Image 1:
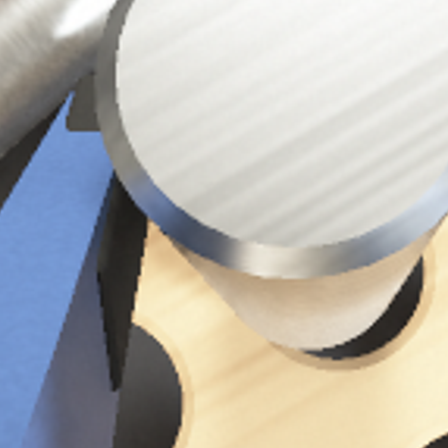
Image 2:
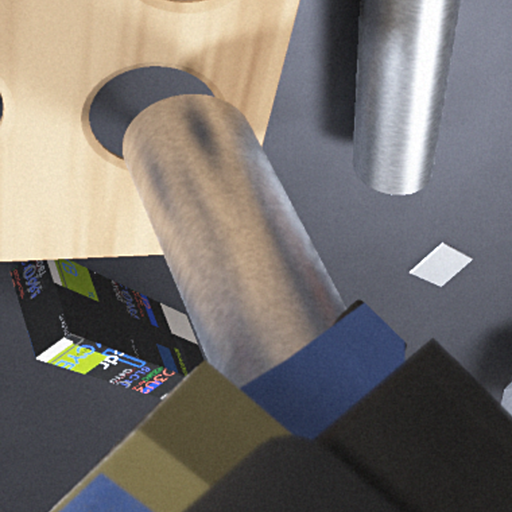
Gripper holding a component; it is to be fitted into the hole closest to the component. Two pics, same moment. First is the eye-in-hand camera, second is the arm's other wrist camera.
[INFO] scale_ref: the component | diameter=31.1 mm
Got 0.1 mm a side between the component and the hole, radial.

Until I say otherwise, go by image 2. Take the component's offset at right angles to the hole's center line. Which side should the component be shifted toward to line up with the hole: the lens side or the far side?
the far side

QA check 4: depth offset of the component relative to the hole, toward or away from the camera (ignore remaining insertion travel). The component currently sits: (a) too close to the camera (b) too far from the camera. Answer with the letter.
a

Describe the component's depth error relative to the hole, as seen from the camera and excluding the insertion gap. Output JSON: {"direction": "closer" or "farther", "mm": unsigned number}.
{"direction": "closer", "mm": 2.2}

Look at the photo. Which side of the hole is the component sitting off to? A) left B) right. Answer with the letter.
B
